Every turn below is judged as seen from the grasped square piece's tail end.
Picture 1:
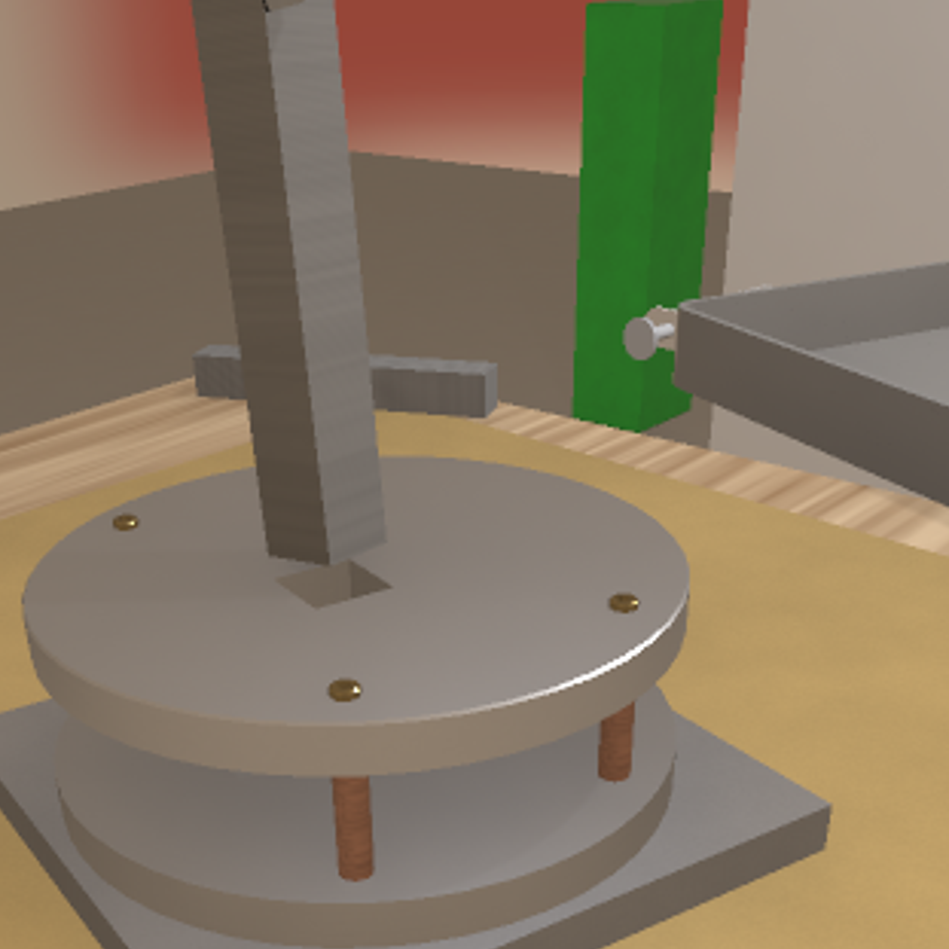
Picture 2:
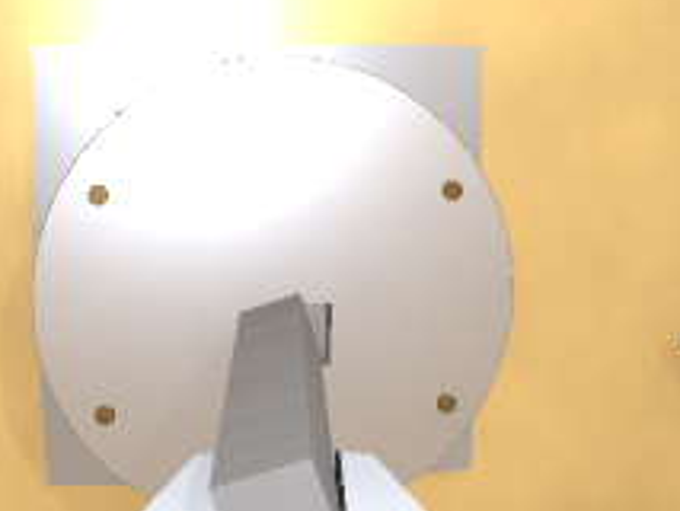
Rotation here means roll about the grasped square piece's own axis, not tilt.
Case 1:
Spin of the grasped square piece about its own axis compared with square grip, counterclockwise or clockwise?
counterclockwise

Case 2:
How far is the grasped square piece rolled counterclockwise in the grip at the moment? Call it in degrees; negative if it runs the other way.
19

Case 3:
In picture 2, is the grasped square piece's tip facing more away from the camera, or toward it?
away
